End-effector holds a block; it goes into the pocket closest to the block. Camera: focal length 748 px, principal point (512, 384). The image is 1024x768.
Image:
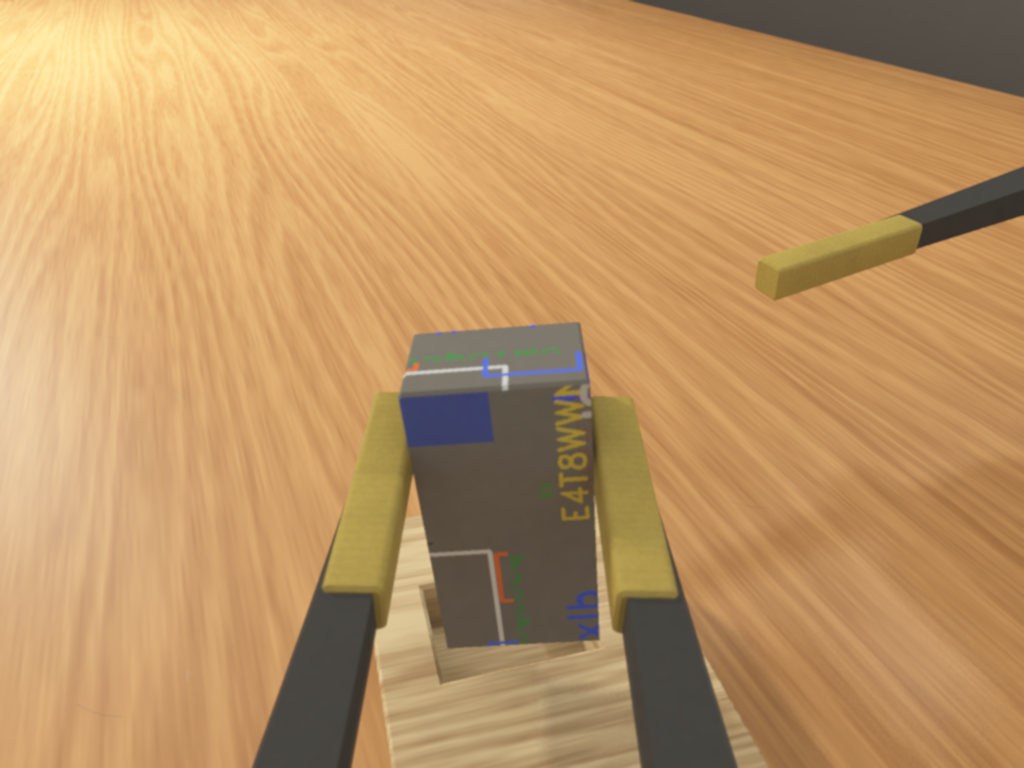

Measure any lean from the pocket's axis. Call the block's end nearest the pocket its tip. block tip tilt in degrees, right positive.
6
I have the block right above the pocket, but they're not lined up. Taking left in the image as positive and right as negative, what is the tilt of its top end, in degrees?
6°
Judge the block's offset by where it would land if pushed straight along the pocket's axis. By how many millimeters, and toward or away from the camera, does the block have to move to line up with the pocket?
7.5 mm away from the camera.
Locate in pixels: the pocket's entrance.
(508, 615)
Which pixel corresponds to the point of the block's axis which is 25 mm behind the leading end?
(511, 505)
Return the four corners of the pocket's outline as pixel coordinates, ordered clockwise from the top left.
(422, 587), (562, 560), (600, 645), (443, 680)
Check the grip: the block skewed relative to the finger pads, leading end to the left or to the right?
right
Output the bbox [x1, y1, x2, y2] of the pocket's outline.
[422, 560, 600, 680]
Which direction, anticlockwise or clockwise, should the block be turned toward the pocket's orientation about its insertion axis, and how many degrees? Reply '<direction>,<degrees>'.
anticlockwise,16
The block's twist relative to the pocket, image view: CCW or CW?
CW
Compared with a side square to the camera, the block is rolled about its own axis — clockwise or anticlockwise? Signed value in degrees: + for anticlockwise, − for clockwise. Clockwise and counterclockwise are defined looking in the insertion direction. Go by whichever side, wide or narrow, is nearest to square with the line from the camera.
-5
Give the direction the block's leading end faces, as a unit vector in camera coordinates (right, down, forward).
[0.09, 0.85, 0.52]
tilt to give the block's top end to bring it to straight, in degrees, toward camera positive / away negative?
+2°
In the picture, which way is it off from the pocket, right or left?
right
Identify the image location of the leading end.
(523, 605)
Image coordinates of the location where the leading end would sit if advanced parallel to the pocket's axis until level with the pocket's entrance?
(521, 646)
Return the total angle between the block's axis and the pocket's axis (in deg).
7
